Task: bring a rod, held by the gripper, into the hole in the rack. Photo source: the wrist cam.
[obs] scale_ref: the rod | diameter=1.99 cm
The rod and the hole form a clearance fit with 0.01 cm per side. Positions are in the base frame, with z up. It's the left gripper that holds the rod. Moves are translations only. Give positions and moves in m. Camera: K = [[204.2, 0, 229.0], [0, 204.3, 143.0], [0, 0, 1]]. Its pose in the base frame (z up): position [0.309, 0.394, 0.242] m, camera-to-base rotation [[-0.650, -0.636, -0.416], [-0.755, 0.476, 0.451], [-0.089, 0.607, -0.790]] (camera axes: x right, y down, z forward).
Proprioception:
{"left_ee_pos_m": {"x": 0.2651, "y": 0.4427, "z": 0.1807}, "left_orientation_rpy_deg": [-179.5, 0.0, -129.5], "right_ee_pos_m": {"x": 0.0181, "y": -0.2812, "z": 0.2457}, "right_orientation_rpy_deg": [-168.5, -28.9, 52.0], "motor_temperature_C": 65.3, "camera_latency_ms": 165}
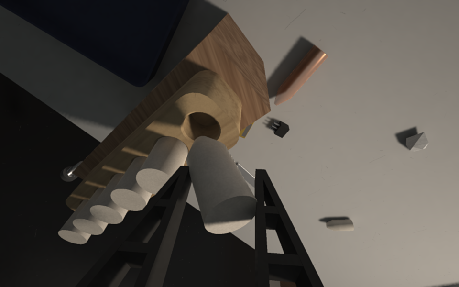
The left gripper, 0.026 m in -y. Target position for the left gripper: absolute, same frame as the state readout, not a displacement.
{"x": 0.2651, "y": 0.4167, "z": 0.1807}
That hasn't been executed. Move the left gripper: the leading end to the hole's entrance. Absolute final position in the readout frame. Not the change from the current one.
{"x": 0.2677, "y": 0.4440, "z": 0.1696}
